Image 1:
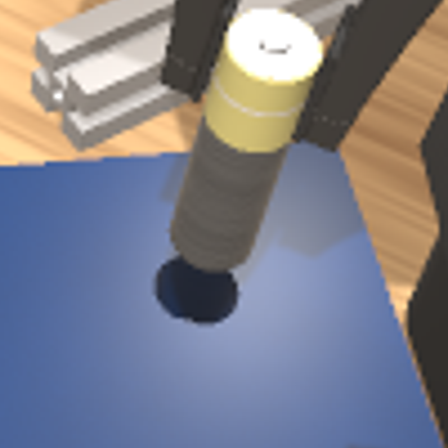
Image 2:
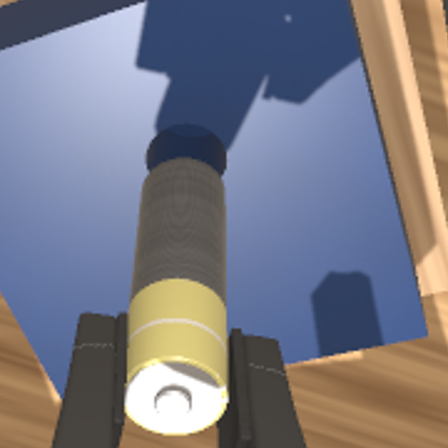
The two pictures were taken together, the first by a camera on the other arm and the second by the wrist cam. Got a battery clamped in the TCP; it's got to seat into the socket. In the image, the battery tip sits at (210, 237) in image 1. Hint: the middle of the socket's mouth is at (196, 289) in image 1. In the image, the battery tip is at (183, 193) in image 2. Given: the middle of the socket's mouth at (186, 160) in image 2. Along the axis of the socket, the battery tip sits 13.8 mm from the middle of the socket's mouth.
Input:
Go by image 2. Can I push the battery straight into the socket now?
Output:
No. Swing the battery's rear end 2° to the left, pivoting on its leading end. Shift the battery 1.7 mm further from the camera. Then guide it straight in.

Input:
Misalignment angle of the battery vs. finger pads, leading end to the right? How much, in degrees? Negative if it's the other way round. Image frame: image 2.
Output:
+3
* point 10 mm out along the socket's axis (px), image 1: (204, 257)
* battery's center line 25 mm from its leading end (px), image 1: (240, 147)
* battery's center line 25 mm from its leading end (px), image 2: (178, 283)
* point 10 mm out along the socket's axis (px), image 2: (182, 190)
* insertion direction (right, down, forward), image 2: [0.12, -0.66, 0.74]
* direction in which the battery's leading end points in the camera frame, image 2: [0.09, -0.66, 0.75]
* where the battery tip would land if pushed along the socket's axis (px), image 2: (188, 152)
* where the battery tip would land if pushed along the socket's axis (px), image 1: (199, 282)
